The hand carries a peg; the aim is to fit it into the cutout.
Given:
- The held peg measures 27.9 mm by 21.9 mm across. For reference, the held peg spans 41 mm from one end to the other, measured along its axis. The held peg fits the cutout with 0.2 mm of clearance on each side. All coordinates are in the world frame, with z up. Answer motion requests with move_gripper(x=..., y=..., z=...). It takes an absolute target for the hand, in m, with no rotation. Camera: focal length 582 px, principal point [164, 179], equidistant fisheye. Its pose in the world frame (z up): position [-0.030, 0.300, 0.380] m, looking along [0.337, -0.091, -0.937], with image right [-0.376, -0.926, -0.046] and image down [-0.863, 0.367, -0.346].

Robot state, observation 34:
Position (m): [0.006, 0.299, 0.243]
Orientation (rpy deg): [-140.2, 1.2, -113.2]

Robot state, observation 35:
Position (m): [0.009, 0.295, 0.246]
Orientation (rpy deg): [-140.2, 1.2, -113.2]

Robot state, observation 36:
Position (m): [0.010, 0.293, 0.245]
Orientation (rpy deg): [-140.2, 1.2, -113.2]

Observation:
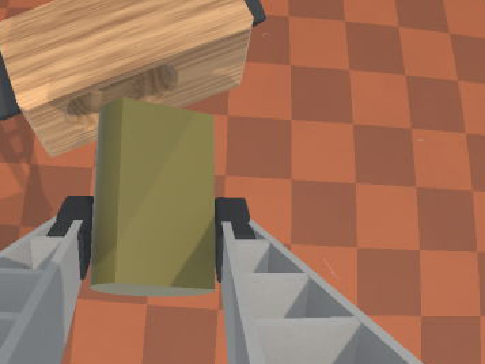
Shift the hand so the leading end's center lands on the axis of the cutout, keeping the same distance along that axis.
move_gripper(x=0.010, y=0.299, z=0.245)
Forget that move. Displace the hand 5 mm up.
move_gripper(x=0.010, y=0.293, z=0.250)
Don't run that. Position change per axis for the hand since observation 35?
[0.001, -0.002, -0.001]
